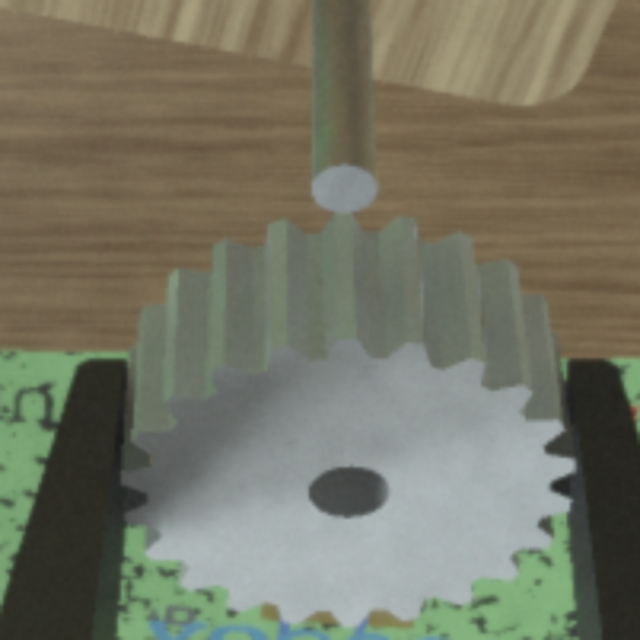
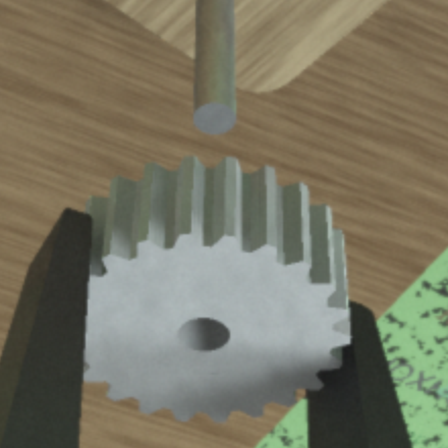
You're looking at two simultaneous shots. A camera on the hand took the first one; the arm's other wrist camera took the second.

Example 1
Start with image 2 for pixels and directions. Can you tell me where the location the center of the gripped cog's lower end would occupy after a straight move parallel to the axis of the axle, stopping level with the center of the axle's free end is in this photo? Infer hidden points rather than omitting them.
(208, 131)

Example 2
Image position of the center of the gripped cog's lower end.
(206, 255)

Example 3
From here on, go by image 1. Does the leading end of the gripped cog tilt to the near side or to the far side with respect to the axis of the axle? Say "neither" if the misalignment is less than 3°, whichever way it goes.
neither

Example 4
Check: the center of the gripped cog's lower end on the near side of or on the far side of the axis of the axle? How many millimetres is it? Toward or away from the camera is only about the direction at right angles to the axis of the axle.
2.3 mm to the near side

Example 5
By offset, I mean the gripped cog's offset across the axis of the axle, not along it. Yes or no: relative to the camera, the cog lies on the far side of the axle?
No

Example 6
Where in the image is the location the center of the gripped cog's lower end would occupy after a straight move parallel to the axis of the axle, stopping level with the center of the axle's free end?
(341, 169)

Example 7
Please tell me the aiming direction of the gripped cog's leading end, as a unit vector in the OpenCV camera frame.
[-0.03, -0.63, 0.77]

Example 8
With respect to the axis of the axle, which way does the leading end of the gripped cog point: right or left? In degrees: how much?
1° left

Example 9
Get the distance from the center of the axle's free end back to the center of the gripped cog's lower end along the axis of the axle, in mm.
20.7

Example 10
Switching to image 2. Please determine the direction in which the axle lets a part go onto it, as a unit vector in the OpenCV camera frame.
[0.01, -0.63, 0.78]

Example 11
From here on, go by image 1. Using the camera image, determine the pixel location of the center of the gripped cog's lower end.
(344, 365)

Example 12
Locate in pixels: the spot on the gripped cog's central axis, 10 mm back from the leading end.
(348, 475)

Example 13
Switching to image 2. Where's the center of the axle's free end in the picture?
(214, 118)

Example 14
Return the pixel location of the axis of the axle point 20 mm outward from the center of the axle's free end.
(213, 237)

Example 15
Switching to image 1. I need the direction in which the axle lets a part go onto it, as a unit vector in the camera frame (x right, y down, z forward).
[-0.01, -0.63, 0.78]

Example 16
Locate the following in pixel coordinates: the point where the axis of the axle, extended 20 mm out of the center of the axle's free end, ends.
(347, 377)

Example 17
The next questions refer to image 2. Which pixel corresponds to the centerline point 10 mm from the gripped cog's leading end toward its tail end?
(204, 323)

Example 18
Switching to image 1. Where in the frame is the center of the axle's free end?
(344, 189)

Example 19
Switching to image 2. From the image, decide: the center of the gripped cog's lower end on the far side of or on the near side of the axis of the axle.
far side

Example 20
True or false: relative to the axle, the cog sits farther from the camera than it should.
True
